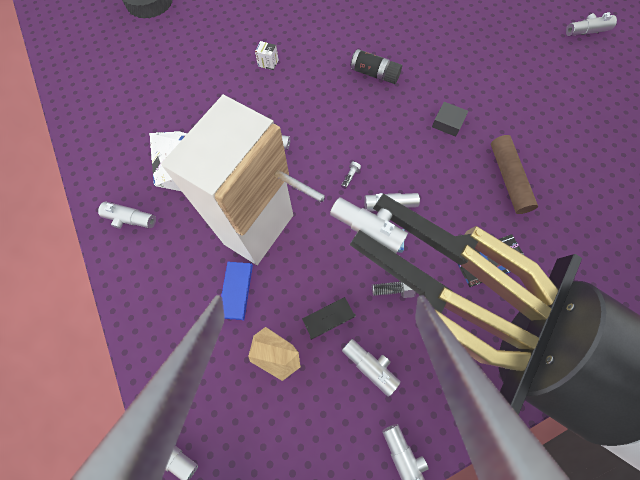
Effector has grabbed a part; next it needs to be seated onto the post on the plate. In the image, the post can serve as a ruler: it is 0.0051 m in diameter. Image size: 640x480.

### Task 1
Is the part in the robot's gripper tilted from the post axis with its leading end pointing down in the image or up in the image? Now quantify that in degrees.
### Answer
0 deg
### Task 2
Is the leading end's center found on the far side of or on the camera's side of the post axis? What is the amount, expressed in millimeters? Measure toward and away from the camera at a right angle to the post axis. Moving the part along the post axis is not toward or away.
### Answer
Unclear from this view: somewhere between 8.0 mm to the camera's side and 4.0 mm to the far side. A closer look or another angle would help.
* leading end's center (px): (335, 206)
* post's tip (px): (323, 199)
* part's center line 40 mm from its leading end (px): (391, 237)
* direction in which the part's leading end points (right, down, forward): [-0.84, -0.50, 0.21]
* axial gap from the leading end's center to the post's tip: 8.4 mm
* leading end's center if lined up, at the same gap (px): (335, 206)
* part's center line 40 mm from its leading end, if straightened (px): (391, 237)
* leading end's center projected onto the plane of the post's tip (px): (323, 199)
